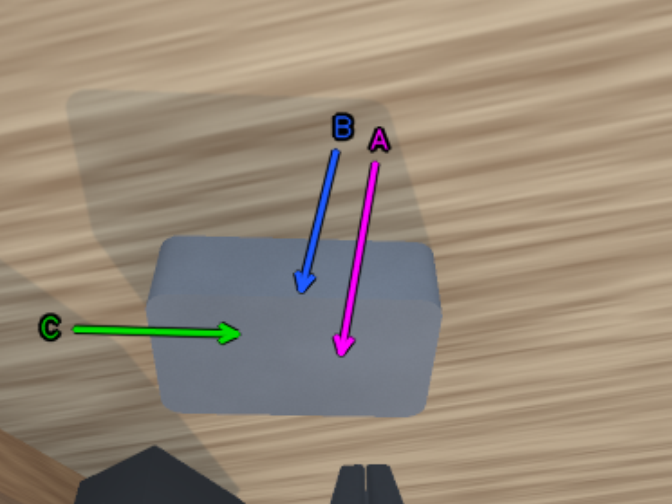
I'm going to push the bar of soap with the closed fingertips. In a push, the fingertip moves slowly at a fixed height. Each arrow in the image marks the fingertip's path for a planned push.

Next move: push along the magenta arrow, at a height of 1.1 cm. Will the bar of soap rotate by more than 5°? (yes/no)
yes
